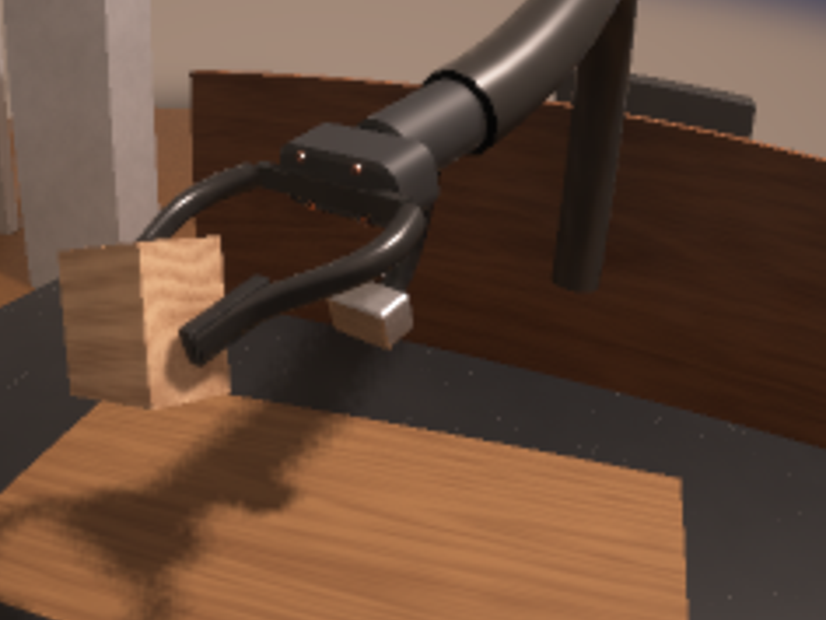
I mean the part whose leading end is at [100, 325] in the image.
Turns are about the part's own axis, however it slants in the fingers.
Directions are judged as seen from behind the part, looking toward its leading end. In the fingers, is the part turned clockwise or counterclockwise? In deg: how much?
Clockwise, 15°
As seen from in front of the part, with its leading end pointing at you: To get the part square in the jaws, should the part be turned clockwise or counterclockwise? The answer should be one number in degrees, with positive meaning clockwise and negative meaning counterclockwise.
+15
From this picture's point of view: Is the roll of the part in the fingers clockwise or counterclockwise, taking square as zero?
Counterclockwise
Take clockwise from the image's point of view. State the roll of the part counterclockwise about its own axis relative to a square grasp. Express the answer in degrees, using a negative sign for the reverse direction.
+15
